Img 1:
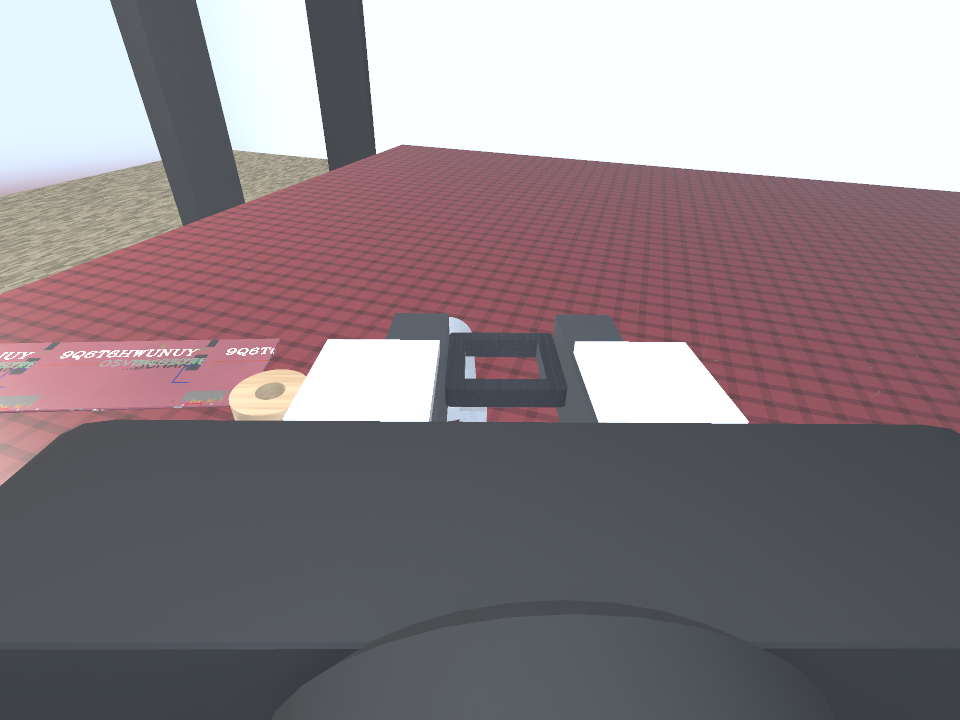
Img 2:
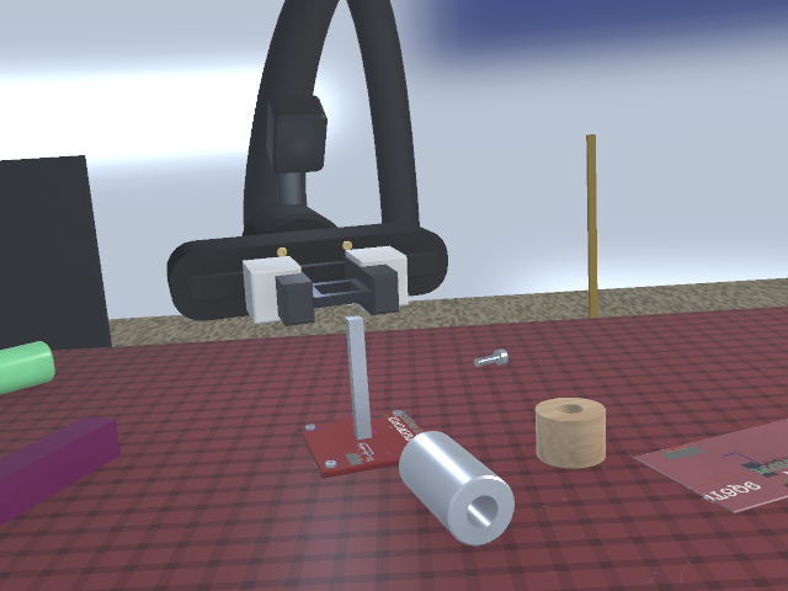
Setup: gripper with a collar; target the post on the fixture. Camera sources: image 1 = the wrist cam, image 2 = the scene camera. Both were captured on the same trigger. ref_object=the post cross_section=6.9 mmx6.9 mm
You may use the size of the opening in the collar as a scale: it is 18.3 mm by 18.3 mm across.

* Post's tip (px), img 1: (473, 402)
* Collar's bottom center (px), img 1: (502, 375)
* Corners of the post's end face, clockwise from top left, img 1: (460, 394), (487, 394), (486, 411), (459, 410)
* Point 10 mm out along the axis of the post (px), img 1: (474, 370)
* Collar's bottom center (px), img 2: (337, 298)
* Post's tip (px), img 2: (354, 317)
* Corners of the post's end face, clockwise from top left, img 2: (345, 317), (359, 315), (363, 318), (348, 320)
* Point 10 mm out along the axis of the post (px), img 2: (352, 297)
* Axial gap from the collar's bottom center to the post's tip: 1.00 cm
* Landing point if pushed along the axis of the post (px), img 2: (338, 319)
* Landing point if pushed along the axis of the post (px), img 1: (500, 407)
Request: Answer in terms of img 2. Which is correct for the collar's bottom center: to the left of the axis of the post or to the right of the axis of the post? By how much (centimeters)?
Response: Left, 0.71 cm
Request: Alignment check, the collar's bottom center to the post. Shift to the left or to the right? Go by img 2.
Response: Right
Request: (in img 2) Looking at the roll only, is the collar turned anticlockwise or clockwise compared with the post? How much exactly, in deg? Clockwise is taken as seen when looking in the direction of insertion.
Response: Anticlockwise, 1.3 degrees
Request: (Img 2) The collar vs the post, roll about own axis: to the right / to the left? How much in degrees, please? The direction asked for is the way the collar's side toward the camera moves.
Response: Right, 1.3 degrees
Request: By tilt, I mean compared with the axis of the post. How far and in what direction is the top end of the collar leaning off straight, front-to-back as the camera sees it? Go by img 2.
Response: 3.0° toward the camera
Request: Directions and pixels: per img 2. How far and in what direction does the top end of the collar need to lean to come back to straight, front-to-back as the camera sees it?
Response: 3.0° away from the camera
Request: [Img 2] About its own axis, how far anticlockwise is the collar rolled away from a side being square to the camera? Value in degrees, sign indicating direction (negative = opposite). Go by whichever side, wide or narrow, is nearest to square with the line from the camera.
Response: +13.2
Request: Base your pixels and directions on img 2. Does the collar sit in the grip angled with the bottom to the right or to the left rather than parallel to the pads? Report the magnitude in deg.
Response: Hard to tell from this view: somewhere between 14.0 degrees left and 14.0 degrees right. A closer look or another angle would help.
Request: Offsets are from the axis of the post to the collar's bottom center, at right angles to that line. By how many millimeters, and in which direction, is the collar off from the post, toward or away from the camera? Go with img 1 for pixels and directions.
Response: 1.6 mm toward the camera
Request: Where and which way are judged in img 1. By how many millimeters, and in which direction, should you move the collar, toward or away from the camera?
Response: 1.6 mm away from the camera
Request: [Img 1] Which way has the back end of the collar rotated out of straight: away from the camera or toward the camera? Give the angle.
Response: Away from the camera, 3.2°
